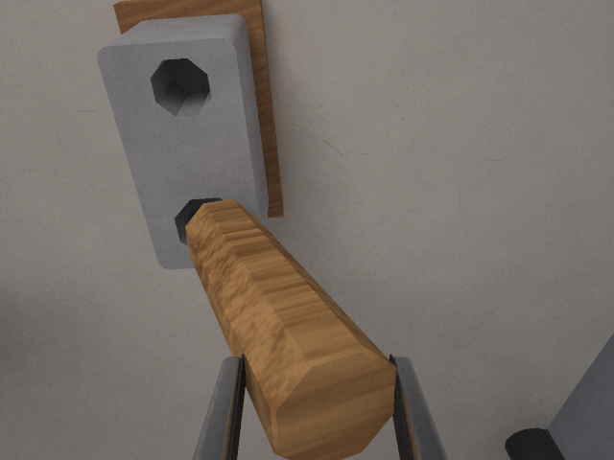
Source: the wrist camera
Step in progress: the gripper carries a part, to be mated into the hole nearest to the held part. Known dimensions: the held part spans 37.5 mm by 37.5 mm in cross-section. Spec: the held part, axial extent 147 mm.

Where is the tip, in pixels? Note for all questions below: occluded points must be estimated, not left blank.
(221, 233)
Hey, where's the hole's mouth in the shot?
(211, 227)
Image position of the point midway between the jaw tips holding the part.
(316, 365)
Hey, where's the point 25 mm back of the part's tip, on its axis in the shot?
(232, 250)
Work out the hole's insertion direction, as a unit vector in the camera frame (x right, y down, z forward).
[-0.03, -0.55, 0.83]
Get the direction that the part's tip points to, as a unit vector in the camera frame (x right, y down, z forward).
[-0.38, -0.33, 0.87]
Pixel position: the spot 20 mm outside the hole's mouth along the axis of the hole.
(205, 248)
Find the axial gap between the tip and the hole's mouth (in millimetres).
12.2
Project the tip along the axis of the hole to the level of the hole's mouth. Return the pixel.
(224, 221)
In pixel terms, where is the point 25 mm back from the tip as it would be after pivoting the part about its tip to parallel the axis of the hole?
(215, 261)
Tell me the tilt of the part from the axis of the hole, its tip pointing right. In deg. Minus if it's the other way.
-16
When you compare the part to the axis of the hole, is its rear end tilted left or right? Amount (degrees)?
16° right
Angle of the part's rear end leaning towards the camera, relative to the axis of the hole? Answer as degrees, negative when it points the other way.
+18
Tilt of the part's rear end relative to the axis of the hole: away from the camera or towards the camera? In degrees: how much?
18° towards
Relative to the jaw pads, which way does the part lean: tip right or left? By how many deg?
22° left
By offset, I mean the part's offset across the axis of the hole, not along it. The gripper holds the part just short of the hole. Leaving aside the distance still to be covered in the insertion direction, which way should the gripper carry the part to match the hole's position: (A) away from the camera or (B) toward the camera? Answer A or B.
A
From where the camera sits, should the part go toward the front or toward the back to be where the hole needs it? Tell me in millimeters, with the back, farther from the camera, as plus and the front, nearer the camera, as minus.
+6.5 mm
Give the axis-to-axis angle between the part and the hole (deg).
24
